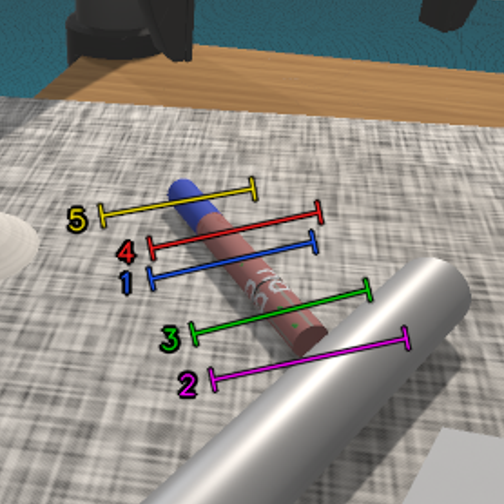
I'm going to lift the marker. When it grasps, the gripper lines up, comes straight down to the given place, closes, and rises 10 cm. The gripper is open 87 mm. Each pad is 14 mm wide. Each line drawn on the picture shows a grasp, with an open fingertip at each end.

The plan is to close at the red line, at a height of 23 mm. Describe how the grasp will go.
The fingers miss it, and close on air.
